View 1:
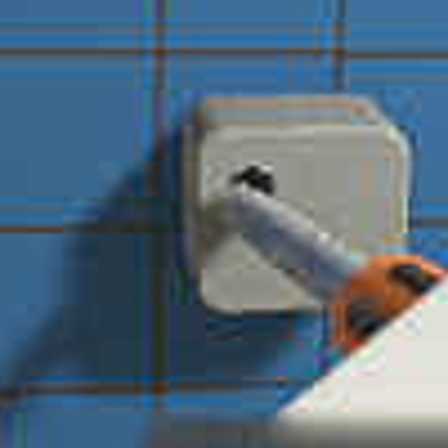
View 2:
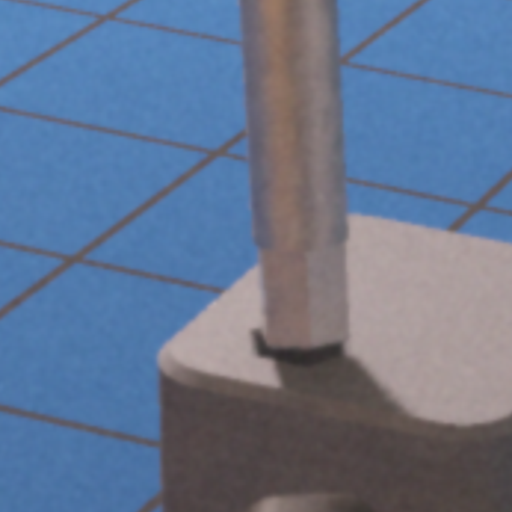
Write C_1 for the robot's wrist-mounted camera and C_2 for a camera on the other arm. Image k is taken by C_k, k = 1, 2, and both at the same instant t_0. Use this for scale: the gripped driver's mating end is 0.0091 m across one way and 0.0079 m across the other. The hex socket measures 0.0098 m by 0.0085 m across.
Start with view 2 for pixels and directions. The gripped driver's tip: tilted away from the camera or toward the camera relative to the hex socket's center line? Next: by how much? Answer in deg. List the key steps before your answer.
If it were straight, the gripped driver would be seen about 63° from end-on
It's seen about 73° from end-on
Its tail end leans 73 - 63 = 10° away from the camera, so its tip points toward the camera
So: 10 deg toward
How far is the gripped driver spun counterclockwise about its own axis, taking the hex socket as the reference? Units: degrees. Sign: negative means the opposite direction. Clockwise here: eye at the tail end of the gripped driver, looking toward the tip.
+2
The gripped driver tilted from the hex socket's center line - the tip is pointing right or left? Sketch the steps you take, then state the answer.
Tip at (306, 339)
20 mm back along its center line: (295, 136)
If it were straight, that would be at (307, 147)
The difference has a component of 12.0 px left
At about 10.83 px/mm, that's 12.0 / 10.83 = 1.1 mm
Its tail end leans asin(1.1 / 20) = 3° that way, so its tip points right
So: Right
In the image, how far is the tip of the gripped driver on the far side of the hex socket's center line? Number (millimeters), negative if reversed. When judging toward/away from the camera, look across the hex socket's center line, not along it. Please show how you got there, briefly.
View 2: tip at (306, 339), hex socket at (300, 341)
View 1: tip at (237, 205), hex socket at (250, 192)
Let g be the gap along the axis, d the offset away from view 2's camera, and s the offset to the right in view 2
s ≈ 0.5 mm
In view 2 it looks 0.2 mm out along the axis: 0.89 g + 0.45 d = 0.2
In view 1 it looks -3.4 mm across the axis (right is positive): 1.0 d + 0.05 s = -3.4
Solving: g = 2.0 mm, d = -3.4 mm
So: -3.4
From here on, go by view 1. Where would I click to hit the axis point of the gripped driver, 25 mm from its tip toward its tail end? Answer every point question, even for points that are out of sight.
(271, 229)
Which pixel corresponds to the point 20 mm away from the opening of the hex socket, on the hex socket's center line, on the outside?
(264, 224)
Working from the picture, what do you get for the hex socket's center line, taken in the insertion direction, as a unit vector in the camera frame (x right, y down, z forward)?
[-0.28, -0.34, 0.90]
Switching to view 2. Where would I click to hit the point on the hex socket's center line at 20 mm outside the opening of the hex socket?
(301, 151)
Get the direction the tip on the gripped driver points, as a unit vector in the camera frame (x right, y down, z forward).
[0.01, 0.96, 0.30]
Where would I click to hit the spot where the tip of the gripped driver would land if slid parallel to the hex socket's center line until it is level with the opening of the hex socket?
(306, 357)
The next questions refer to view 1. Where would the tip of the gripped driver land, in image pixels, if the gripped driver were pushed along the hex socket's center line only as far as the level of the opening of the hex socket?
(236, 202)
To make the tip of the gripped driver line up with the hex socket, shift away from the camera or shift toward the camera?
Toward
